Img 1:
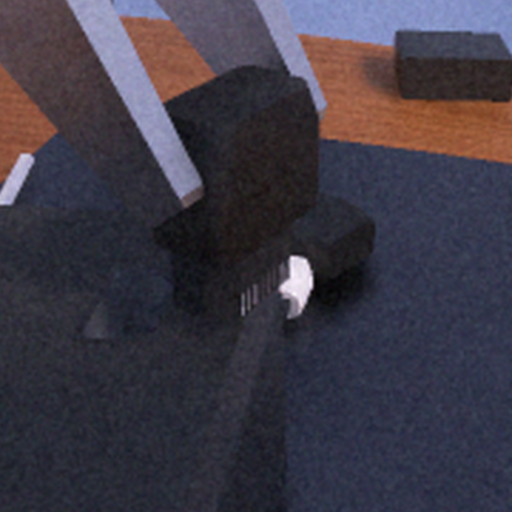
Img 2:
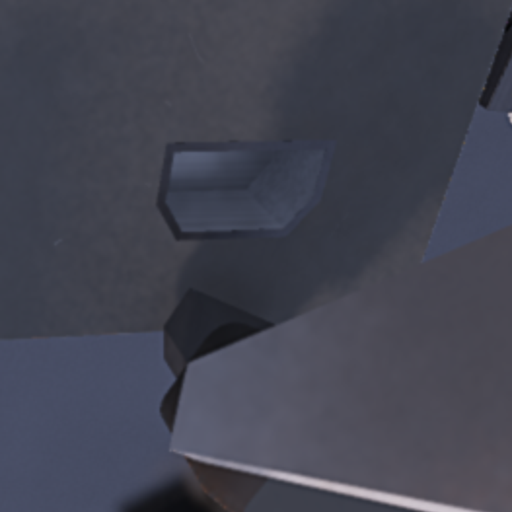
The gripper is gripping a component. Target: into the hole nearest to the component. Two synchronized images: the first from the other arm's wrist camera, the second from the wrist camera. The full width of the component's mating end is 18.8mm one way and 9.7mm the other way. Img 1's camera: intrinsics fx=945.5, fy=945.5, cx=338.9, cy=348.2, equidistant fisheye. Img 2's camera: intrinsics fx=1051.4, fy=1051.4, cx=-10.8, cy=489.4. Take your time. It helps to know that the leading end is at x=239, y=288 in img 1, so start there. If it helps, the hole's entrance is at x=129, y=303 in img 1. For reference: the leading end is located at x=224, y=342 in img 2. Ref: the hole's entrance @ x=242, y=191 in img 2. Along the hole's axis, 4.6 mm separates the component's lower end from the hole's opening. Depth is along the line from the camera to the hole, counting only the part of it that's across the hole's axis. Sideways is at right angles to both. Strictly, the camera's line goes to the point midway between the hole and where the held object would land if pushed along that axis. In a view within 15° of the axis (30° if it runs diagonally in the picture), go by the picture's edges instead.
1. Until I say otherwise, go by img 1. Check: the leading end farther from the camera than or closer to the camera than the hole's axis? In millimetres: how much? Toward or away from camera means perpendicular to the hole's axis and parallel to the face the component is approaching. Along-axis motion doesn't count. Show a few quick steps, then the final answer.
Img 1: leading end at x=239, y=288, hole at x=129, y=303
Img 2: leading end at x=224, y=342, hole at x=242, y=191
Let g be the gap along the axis, d the offset away from img 1's camera, and s the offset to the right in img 1
s ≈ 17.2 mm
In img 1 it looks -0.1 mm out along the axis: 0.82 g + 0.57 d - 0.04 s = -0.1
In img 2 it looks -13.9 mm across the axis (right is positive): 0.85 d - 0.53 s = -13.9
Solving: g = 4.6 mm, d = -5.6 mm
Answer: Closer, 5.6 mm

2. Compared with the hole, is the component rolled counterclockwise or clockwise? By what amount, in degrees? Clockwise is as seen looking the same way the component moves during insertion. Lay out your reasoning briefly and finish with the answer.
Across its leading end, its midline runs from x=214, y=278 to x=265, y=299
Matched to the hole, that would run from x=208, y=285 to x=271, y=291
So it's rolled about 25° clockwise
Answer: Clockwise, 25 deg

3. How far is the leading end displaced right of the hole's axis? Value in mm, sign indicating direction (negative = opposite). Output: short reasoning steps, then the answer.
Leading end at x=239, y=288, hole at x=129, y=303
Gap along the axis ≈ 4.6 mm
Pushed straight in, it lands at x=240, y=313
Its miss has a component of 110.3 px right
Scale that way ≈ 6.42 px/mm
Offset = 110.3 / 6.42 = 17.2 mm
Answer: 17.2
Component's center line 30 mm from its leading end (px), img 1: x=235, y=104
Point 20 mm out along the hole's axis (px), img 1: x=114, y=191
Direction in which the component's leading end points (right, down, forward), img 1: [-0.04, 0.79, 0.61]
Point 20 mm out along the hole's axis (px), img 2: x=316, y=270
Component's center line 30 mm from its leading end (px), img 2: x=333, y=494
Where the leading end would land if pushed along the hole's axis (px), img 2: x=210, y=324
